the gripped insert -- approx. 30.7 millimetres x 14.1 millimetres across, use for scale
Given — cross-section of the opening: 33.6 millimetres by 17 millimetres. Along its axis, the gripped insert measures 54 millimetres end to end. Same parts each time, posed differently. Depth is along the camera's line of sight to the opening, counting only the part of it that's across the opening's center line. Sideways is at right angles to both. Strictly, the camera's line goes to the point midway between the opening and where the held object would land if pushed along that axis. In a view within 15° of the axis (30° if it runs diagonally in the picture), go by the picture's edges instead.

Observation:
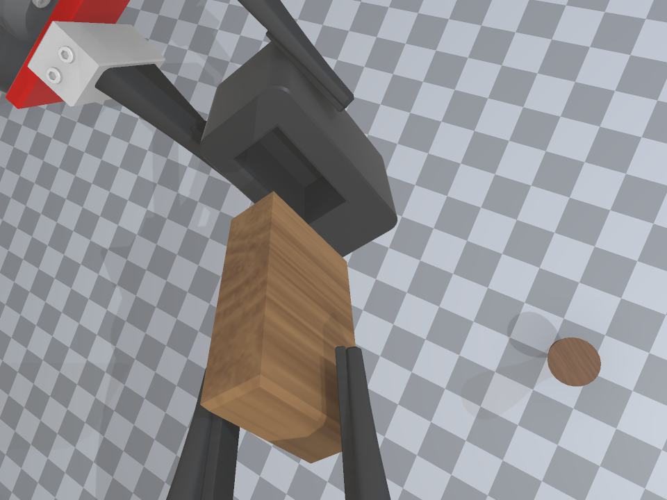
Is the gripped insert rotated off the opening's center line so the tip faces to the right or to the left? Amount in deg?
0 deg
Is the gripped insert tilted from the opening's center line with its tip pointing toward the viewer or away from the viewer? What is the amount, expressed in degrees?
0 deg
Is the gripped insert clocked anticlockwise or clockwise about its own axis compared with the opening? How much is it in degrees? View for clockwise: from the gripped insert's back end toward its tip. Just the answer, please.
0 deg
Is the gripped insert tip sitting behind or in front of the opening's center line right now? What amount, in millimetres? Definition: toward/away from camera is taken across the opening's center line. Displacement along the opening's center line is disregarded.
behind, 0.3 mm

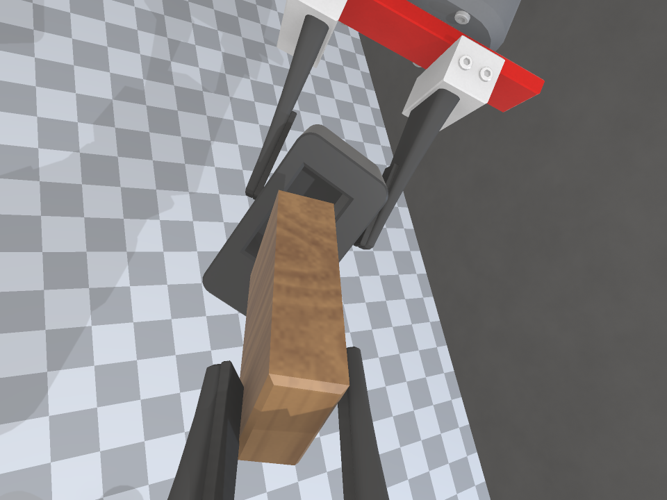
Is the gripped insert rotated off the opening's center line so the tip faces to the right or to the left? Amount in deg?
left, 13 deg
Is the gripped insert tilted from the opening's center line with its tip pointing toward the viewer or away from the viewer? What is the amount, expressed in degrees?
toward, 21 deg
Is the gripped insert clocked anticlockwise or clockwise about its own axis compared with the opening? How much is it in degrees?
anticlockwise, 17 deg
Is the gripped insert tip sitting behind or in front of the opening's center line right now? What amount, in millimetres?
in front, 2.7 mm

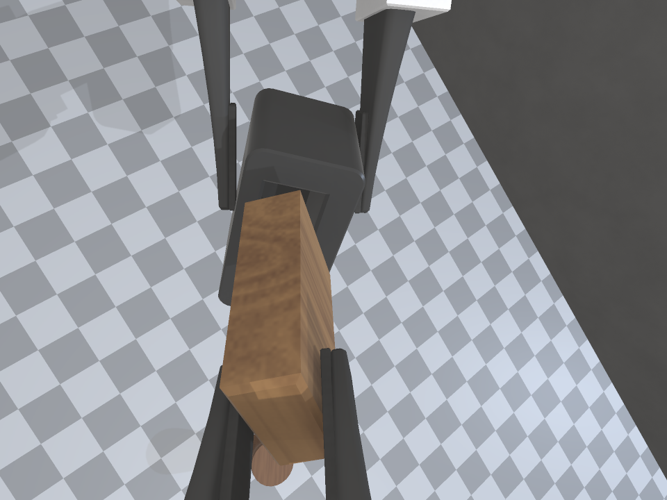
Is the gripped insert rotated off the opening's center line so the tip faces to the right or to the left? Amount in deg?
0 deg
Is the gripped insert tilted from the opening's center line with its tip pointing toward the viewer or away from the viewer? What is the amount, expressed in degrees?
0 deg
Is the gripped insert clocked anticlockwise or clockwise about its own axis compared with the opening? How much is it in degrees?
anticlockwise, 30 deg
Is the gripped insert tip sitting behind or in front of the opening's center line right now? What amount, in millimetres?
in front, 8.6 mm

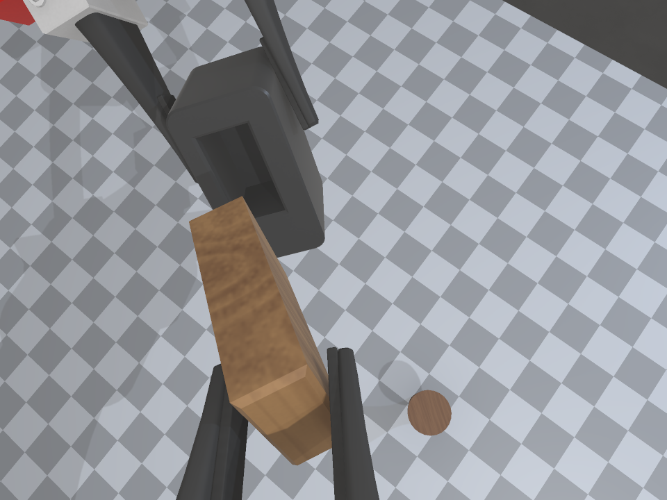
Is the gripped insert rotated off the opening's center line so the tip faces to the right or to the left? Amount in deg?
left, 18 deg
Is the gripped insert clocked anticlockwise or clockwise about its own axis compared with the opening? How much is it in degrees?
anticlockwise, 1 deg
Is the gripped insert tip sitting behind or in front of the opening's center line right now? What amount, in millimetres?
in front, 1.6 mm

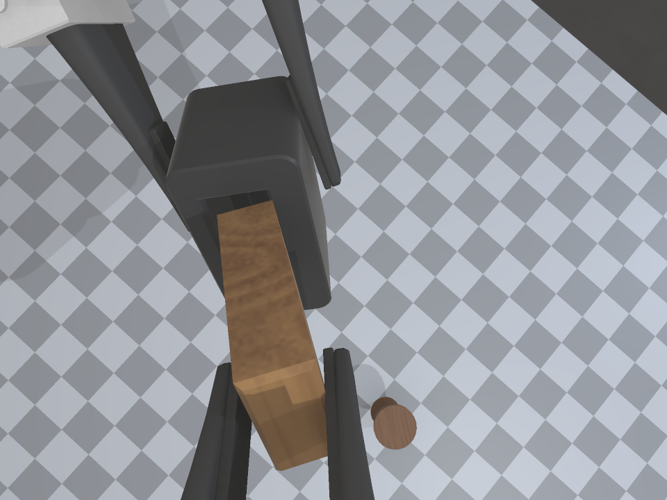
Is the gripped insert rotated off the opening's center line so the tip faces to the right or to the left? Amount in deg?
left, 8 deg
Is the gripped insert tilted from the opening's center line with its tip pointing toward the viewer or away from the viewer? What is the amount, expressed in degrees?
away, 12 deg
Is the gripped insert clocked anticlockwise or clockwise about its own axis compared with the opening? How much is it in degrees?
0 deg

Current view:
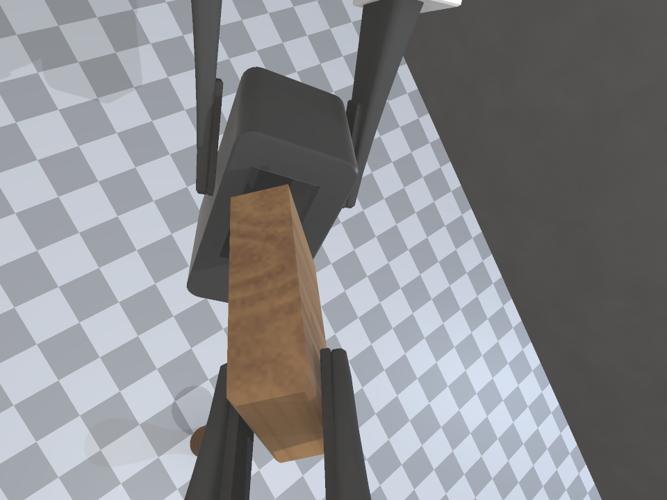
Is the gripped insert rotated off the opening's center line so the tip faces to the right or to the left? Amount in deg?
left, 3 deg
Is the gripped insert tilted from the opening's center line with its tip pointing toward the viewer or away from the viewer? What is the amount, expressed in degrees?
toward, 2 deg
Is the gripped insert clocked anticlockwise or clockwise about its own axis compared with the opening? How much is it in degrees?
anticlockwise, 34 deg
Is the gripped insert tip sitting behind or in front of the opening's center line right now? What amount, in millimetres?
in front, 4.0 mm

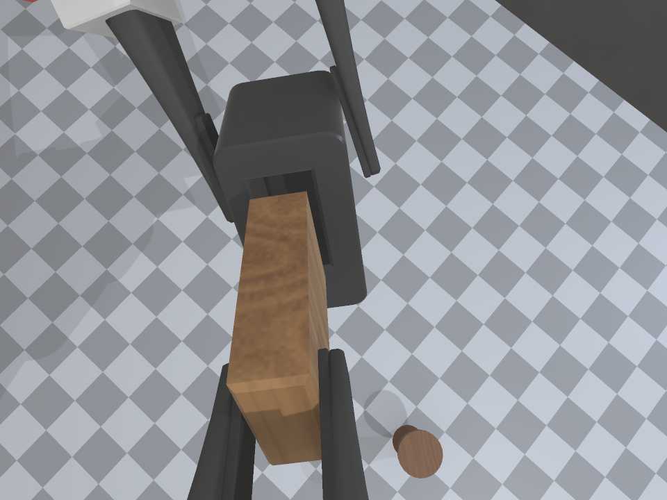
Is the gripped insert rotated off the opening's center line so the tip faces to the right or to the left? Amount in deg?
0 deg
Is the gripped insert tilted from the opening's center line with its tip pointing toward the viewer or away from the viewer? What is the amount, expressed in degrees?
0 deg
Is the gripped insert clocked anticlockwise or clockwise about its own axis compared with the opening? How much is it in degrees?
0 deg
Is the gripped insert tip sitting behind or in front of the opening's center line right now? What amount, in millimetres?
0.0 mm

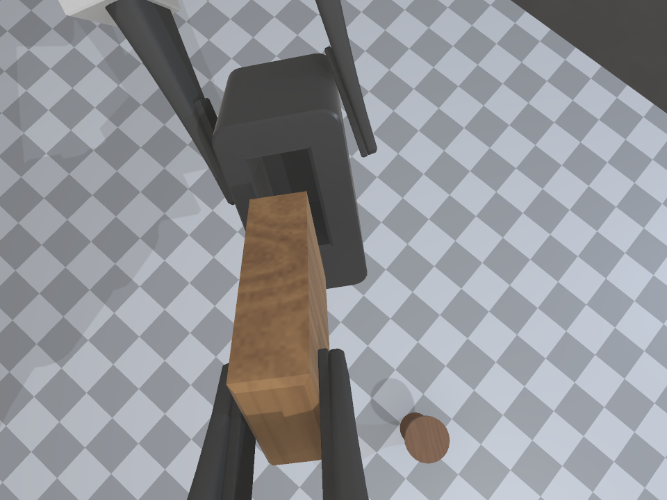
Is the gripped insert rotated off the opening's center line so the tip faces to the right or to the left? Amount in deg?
0 deg
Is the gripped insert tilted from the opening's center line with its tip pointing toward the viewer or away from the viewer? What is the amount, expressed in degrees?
0 deg
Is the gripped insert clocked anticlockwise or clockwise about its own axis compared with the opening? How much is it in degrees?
clockwise, 2 deg
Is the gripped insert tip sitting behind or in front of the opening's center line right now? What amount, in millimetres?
behind, 2.4 mm
